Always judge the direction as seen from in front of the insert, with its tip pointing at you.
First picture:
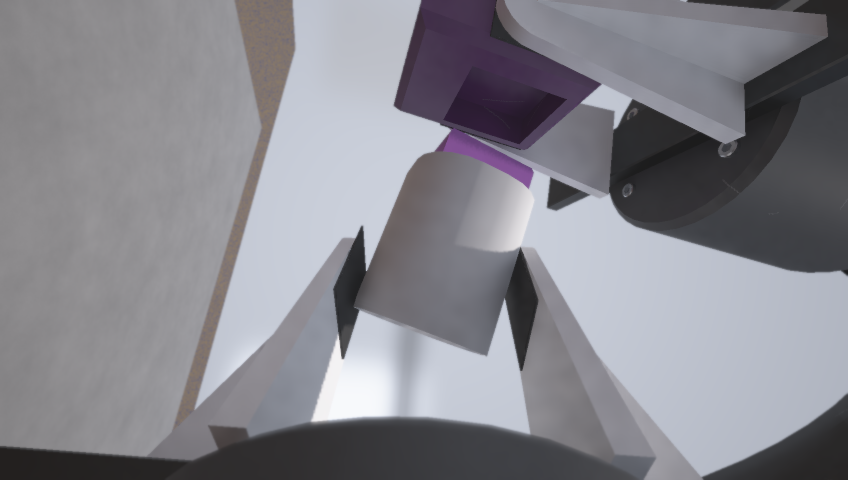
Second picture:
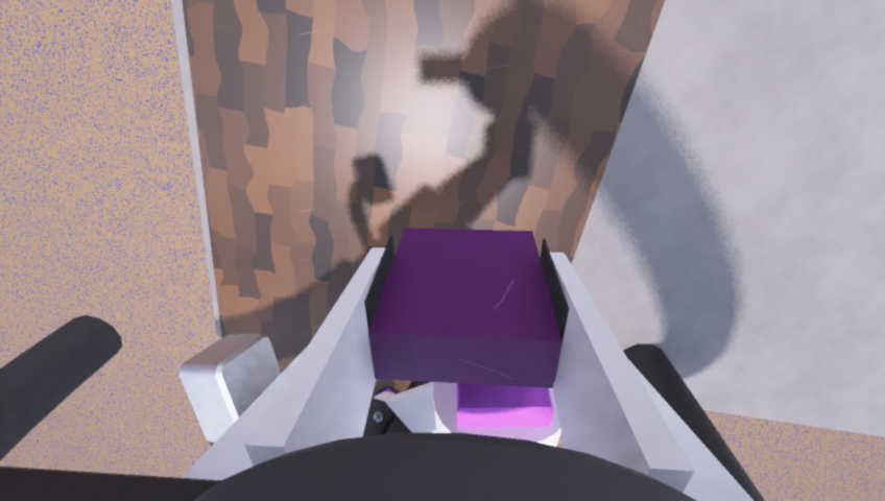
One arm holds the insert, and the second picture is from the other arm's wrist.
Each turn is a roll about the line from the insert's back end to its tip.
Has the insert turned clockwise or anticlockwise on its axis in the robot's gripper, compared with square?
anticlockwise
